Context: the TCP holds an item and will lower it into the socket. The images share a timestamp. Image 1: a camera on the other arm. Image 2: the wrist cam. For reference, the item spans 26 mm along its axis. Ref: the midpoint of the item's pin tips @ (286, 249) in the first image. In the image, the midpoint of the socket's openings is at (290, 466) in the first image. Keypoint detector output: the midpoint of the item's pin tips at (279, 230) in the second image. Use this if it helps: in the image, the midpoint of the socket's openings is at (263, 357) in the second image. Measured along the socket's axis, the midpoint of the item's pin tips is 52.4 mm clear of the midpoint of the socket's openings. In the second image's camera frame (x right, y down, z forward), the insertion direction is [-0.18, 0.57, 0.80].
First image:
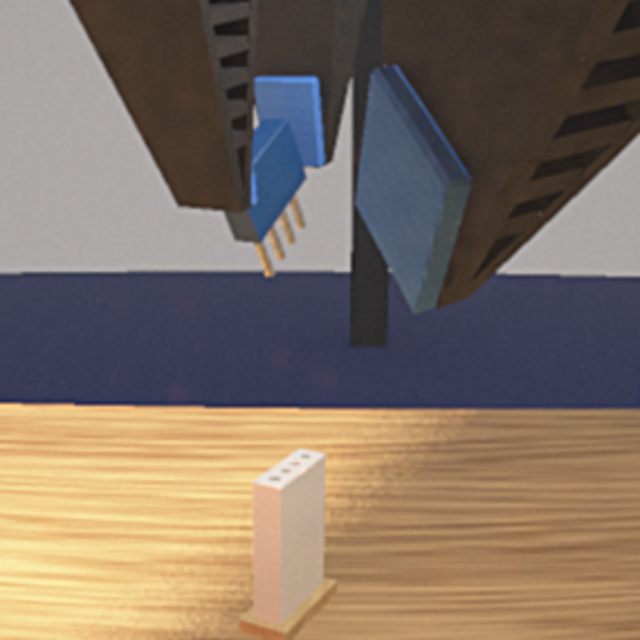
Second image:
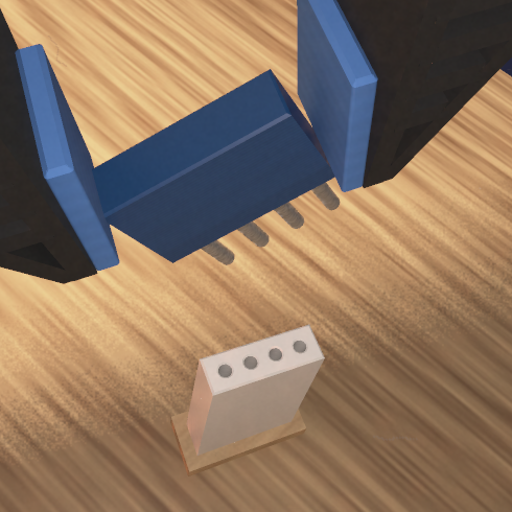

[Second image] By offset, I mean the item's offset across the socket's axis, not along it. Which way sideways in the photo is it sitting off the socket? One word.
left
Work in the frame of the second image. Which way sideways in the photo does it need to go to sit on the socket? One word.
right
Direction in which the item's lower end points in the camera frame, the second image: [0.35, 0.37, 0.86]
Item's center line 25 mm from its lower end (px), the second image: (187, 145)
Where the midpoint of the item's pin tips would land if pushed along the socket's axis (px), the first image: (286, 480)
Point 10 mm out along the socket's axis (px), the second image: (271, 335)
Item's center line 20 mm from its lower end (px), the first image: (258, 172)
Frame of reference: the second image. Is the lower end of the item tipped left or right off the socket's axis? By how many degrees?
Right, 26 degrees
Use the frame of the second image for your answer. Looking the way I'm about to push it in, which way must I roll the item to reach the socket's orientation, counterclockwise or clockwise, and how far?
Counterclockwise, 3°.
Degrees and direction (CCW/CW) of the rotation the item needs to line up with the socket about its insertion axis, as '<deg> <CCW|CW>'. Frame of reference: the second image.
3 CCW
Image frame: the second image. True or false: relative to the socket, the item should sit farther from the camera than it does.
True
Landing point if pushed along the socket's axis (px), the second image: (232, 385)
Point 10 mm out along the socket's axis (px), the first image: (290, 426)
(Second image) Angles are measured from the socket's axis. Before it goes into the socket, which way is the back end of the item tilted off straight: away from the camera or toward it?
The back end is tilted 21° toward the camera.
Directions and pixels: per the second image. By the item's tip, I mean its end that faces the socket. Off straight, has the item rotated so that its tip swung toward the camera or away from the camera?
Away from the camera
